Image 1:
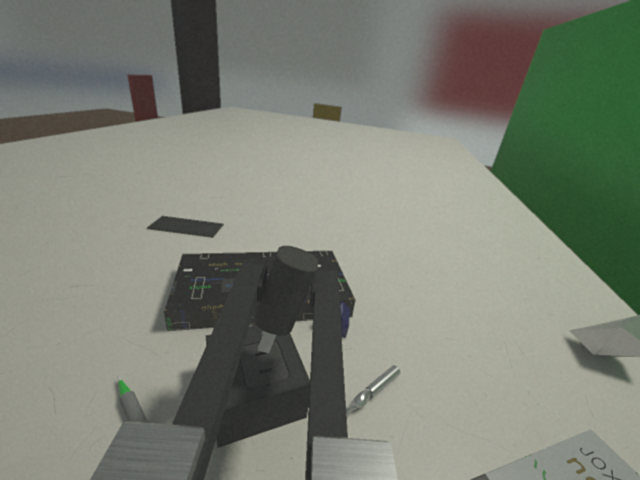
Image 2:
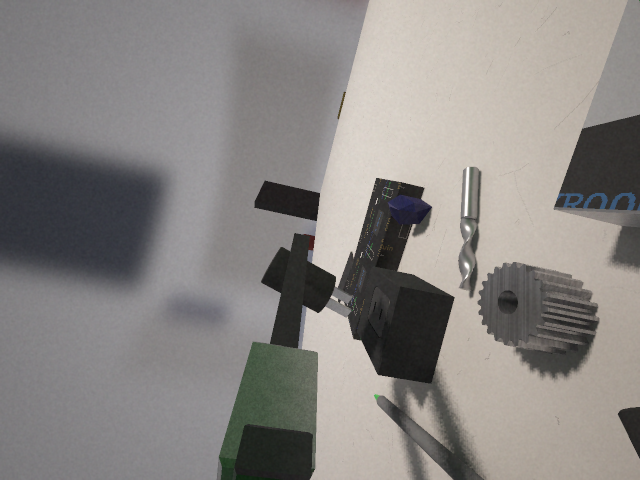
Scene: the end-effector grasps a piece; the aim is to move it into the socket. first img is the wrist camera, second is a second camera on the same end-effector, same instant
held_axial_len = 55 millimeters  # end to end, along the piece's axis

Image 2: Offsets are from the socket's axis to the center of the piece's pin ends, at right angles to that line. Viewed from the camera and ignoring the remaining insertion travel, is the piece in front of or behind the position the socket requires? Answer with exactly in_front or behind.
in_front

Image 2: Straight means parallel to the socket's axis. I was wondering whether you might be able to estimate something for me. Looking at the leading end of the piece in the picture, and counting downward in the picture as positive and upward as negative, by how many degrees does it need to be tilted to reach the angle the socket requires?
-17°

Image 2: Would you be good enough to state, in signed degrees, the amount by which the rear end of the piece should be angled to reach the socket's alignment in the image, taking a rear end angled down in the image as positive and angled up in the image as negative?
+17°

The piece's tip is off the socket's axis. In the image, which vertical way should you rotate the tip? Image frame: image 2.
Up

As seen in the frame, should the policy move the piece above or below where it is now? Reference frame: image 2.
Above

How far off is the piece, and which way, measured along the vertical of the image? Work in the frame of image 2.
1 mm toward the bottom

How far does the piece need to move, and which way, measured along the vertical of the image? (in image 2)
1 mm toward the top
